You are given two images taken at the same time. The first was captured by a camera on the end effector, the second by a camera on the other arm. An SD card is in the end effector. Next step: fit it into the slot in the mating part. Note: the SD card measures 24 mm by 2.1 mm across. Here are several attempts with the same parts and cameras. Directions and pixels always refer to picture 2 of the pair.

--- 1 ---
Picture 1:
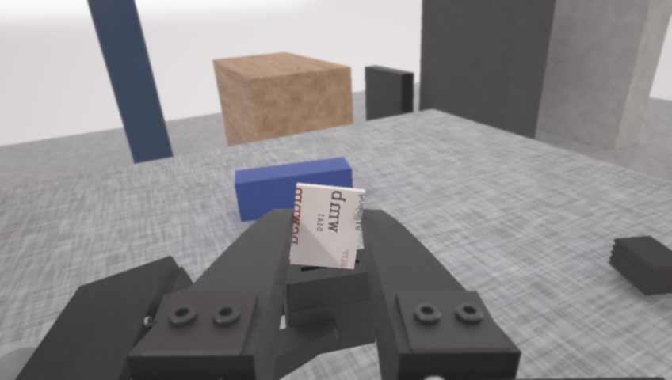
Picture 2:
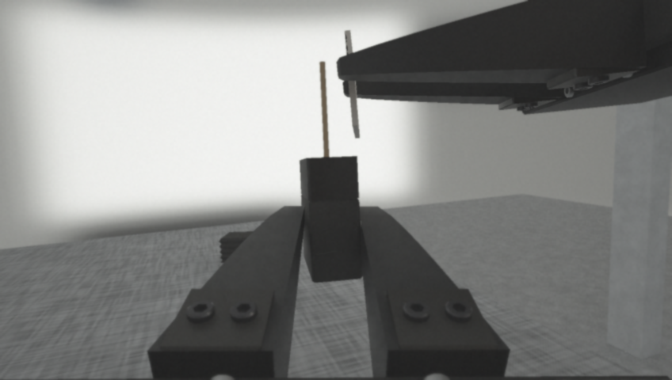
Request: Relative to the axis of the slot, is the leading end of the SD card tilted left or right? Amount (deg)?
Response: Right, 2°
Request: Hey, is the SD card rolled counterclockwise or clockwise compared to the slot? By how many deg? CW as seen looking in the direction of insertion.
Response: Clockwise, 13°
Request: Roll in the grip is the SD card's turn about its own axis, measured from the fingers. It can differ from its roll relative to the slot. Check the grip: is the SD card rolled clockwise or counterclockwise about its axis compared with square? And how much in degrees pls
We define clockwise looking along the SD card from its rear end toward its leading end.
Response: 0°
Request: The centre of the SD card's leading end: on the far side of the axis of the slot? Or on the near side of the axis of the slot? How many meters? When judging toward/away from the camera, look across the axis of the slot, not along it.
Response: Near side, 0.0040 m
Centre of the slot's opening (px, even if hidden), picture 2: (325, 158)
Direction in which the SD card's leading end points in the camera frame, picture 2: [0.08, 1.00, -0.05]

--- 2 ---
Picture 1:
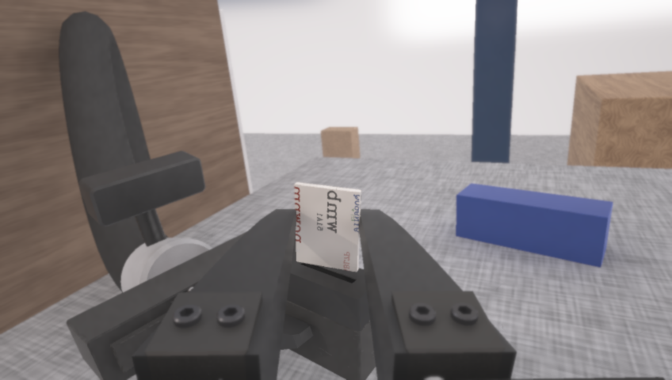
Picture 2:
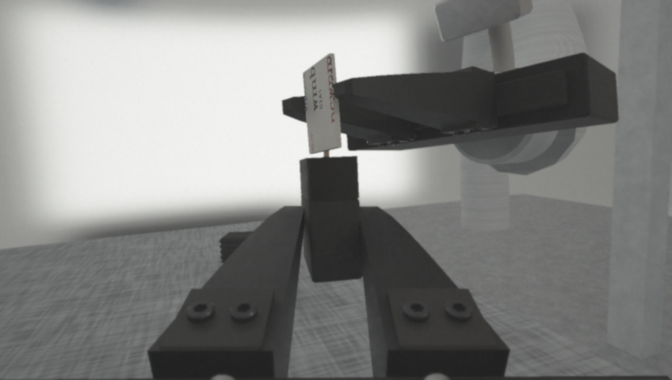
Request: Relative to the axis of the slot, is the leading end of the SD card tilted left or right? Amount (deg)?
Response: Right, 2°
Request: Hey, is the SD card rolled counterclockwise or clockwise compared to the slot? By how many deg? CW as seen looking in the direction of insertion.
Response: Counterclockwise, 18°
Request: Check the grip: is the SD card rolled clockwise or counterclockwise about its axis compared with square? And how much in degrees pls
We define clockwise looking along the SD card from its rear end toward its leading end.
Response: Clockwise, 18°
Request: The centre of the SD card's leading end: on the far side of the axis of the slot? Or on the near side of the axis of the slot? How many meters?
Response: 0.0000 m
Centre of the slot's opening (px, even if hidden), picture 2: (325, 158)
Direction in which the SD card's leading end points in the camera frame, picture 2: [0.08, 1.00, 0.02]
